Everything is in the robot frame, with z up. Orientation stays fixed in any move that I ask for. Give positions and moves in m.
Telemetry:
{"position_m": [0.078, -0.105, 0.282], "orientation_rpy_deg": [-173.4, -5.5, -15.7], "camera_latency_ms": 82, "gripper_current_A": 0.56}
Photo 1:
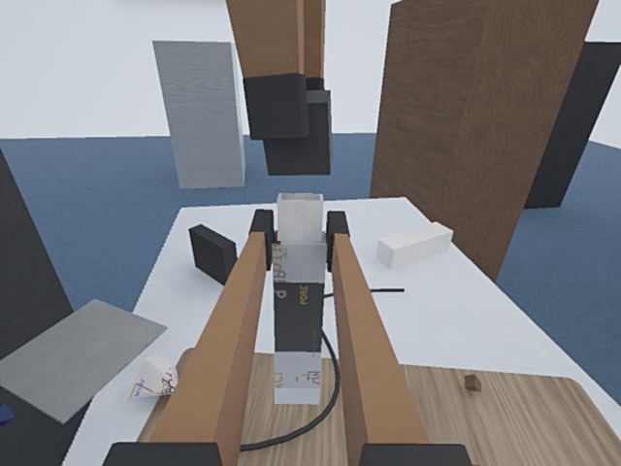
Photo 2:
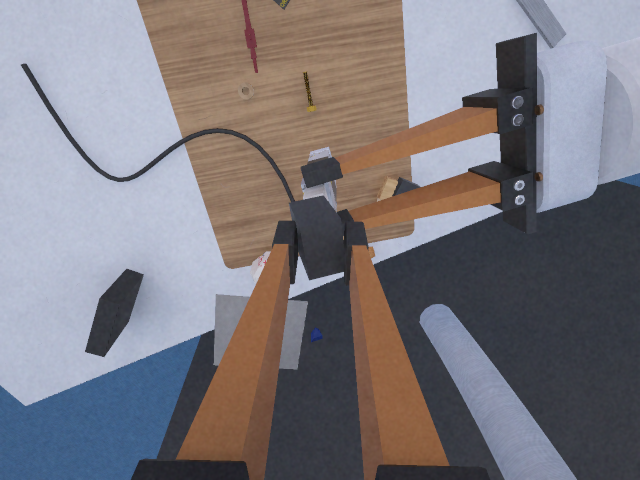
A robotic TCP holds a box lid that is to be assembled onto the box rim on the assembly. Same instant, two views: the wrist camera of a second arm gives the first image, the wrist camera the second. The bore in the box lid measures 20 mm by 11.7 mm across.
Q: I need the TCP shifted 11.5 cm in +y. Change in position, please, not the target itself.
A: [0.000, 0.115, 0.000]
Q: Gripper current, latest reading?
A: 0.56 A
